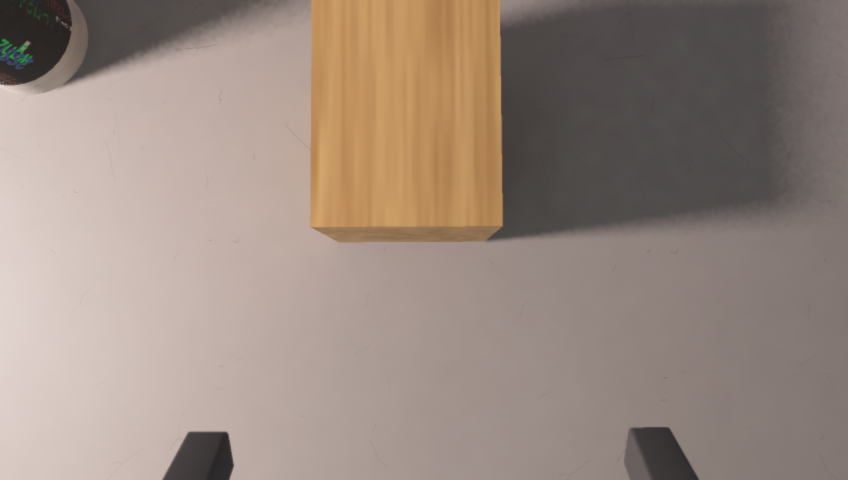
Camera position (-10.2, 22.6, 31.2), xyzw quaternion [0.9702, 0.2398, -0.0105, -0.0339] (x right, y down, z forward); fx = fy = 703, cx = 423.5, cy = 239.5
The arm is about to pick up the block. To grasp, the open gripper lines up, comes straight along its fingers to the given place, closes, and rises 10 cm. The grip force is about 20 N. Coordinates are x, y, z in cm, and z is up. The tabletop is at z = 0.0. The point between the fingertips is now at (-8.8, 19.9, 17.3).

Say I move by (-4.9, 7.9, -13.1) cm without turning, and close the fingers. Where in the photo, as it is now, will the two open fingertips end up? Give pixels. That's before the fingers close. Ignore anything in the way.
(311, 132) and (508, 129)

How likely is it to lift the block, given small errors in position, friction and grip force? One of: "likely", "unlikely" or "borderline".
likely

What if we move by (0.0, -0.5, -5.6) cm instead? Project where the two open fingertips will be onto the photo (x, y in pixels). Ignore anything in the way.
(279, 422) and (561, 419)

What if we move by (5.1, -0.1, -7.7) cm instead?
(446, 475) and (702, 473)

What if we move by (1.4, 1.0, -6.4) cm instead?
(353, 392) and (623, 389)
